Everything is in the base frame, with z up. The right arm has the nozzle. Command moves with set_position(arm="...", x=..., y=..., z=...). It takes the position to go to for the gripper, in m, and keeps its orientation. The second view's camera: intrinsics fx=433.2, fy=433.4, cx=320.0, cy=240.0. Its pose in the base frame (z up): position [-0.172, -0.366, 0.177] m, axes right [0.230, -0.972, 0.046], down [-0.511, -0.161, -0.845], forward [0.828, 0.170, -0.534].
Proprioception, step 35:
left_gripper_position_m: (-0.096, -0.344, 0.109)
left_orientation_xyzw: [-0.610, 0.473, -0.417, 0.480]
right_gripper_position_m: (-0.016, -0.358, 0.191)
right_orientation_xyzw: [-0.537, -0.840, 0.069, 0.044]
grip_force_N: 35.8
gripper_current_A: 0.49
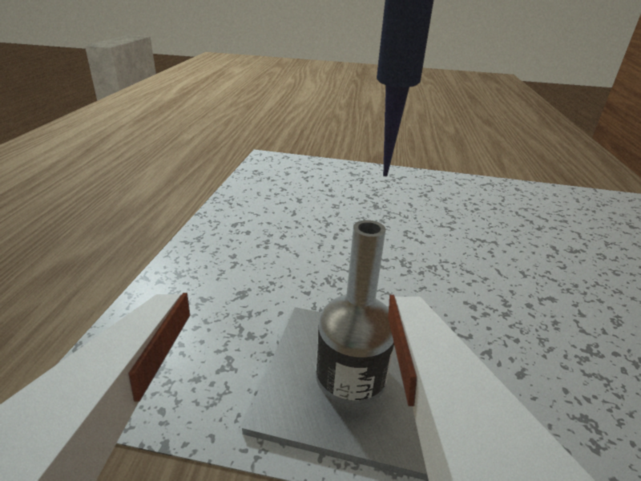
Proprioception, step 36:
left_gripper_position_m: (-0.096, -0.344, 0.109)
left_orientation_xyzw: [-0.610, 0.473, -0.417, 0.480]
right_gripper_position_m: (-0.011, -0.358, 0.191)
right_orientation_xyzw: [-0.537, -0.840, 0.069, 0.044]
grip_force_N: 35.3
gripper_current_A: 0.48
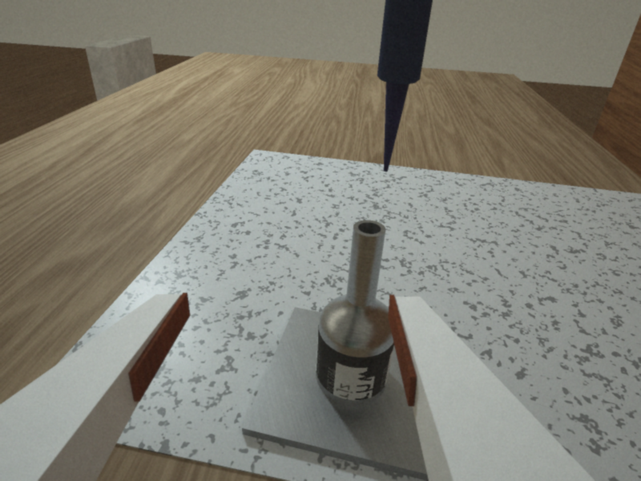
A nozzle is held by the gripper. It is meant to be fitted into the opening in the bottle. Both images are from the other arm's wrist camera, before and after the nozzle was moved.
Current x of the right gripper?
-0.011
